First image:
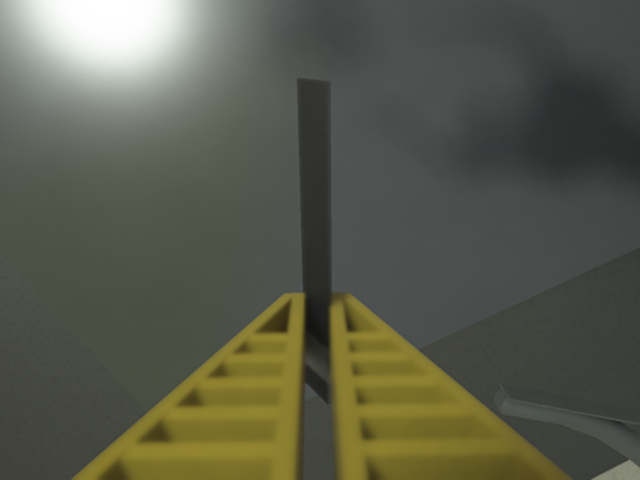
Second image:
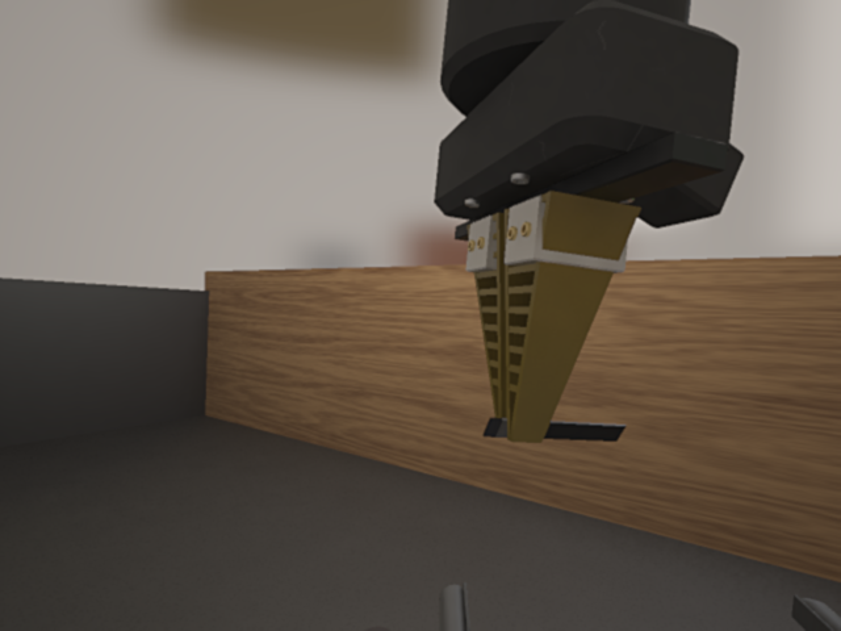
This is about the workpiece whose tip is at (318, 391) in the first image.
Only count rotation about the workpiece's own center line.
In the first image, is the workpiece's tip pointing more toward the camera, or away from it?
away
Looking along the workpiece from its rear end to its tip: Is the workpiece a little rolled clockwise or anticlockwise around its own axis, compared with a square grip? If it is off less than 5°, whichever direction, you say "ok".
anticlockwise
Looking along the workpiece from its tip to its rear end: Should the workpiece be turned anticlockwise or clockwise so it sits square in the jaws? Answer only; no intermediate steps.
anticlockwise
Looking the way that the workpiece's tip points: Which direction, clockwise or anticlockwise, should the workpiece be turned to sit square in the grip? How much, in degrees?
clockwise, 31.6°
